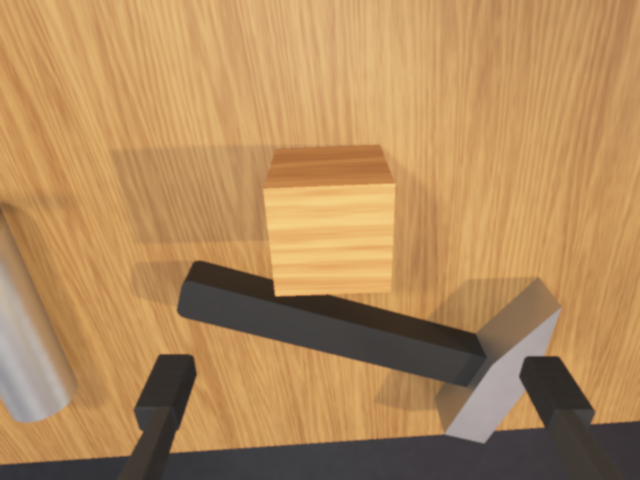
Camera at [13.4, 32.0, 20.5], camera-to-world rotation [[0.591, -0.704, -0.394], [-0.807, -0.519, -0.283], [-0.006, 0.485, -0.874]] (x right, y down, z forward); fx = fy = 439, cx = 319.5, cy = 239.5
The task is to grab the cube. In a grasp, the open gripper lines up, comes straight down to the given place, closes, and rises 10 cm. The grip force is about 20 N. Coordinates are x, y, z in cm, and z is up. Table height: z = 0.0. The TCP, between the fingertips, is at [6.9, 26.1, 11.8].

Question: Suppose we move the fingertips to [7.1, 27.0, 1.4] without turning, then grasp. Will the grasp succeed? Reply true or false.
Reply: true
